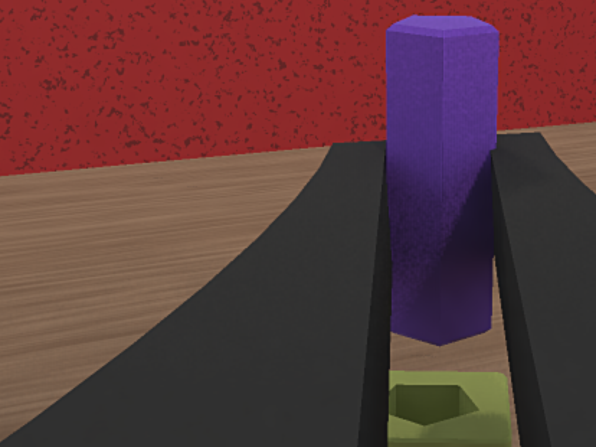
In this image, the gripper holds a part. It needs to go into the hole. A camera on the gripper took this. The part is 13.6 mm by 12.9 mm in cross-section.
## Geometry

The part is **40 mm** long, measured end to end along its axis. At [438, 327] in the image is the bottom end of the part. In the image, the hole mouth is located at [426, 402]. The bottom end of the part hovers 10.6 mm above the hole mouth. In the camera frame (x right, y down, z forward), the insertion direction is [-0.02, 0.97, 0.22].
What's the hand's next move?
Swing the part's rear end 3° to the far side, pivoting on its tip. Turn it 2° clockwise, as seen from its rear end. Shift the part 1.5 mm left. Then slide it straight in.
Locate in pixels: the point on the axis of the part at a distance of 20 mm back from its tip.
[440, 180]
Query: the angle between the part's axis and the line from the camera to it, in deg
67
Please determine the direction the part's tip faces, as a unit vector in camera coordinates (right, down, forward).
[-0.02, 0.96, 0.28]
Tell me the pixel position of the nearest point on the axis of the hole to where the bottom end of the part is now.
[427, 327]
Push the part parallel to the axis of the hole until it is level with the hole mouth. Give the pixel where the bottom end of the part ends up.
[437, 402]
